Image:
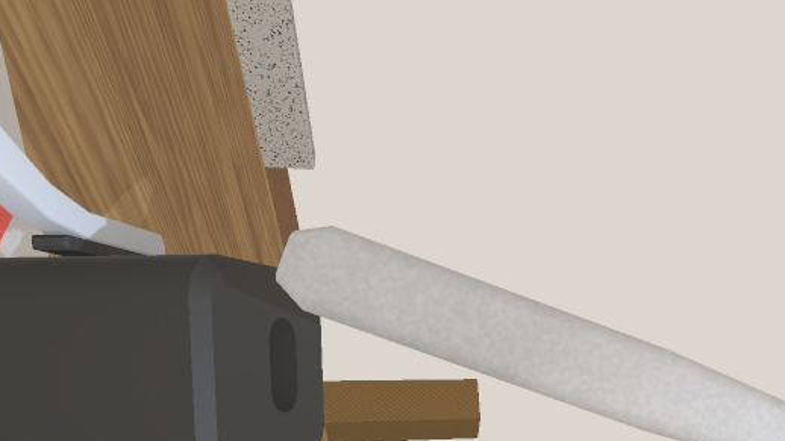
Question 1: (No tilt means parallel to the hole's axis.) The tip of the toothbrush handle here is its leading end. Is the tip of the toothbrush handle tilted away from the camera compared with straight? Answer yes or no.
no
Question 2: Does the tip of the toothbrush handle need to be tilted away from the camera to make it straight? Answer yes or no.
yes
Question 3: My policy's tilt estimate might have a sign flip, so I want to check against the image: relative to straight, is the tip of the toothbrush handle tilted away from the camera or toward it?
The tip is tilted toward the camera.
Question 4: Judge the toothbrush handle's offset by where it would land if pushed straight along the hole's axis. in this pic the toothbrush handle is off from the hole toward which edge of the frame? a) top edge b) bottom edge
a
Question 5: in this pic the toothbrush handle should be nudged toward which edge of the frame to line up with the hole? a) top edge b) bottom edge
b
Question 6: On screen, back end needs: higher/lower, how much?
Higher, 21°
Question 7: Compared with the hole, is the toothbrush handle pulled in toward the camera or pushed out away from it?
Pulled in
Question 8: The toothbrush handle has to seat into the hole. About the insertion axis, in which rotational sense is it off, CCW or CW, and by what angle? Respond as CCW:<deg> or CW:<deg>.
CW:5
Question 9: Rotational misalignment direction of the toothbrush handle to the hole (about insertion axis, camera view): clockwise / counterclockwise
clockwise
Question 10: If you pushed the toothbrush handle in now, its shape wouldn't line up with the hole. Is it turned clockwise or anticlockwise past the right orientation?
It's turned clockwise past it.
